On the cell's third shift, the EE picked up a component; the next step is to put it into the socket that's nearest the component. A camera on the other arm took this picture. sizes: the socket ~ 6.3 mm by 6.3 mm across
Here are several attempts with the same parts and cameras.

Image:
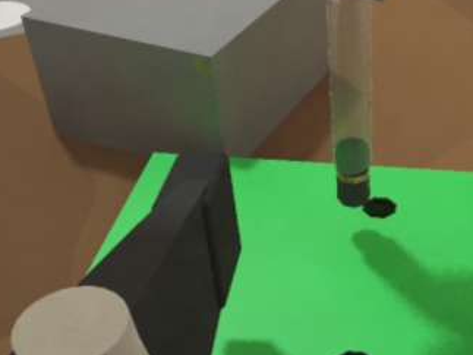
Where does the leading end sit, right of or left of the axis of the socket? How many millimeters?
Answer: left, 5 mm
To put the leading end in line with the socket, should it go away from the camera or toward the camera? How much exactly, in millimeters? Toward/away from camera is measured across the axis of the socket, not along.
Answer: away, 7 mm
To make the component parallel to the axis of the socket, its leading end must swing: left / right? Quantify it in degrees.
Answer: 0°
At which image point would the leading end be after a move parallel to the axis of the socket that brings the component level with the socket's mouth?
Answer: (354,227)

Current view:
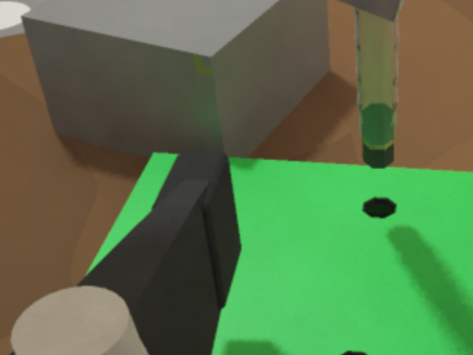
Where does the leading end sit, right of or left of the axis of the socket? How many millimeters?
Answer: 0 mm
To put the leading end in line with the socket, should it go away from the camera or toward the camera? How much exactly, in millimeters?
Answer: away, 2 mm
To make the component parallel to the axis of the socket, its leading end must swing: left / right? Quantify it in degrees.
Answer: 0°
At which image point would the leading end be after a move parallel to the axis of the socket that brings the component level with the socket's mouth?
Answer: (378,213)
